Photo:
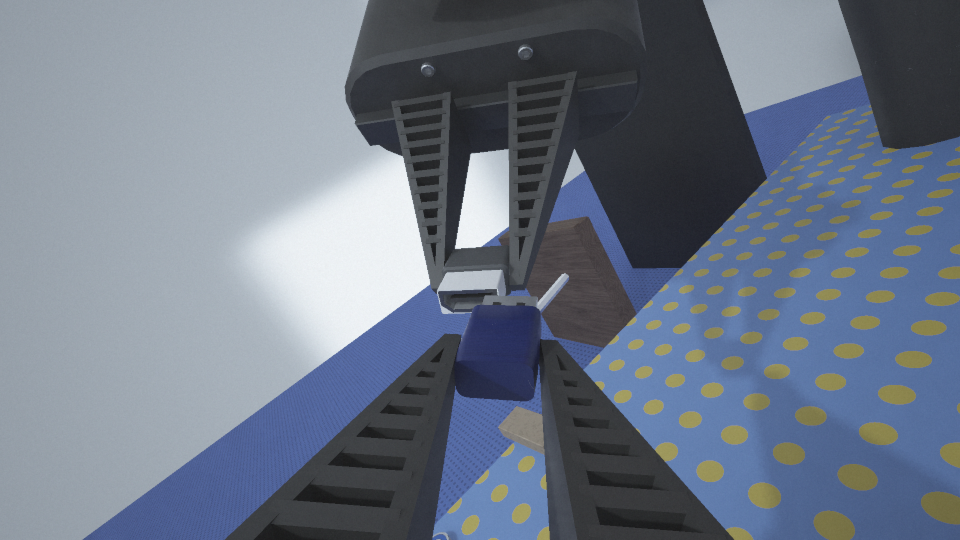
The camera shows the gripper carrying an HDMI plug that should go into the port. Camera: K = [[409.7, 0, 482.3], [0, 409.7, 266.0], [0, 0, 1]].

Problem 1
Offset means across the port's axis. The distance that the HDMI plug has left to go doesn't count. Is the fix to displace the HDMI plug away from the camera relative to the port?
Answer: Yes
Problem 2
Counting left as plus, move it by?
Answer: 11 mm
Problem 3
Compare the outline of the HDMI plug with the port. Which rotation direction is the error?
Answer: Clockwise
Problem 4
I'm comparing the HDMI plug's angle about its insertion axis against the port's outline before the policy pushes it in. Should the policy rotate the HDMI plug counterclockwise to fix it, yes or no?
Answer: Yes.
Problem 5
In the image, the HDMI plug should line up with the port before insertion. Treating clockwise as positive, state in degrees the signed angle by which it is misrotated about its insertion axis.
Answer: +4.0°
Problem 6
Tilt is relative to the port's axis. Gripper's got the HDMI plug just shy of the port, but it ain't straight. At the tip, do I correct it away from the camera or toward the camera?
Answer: Toward
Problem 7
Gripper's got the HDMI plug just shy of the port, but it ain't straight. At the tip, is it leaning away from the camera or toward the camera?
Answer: Away
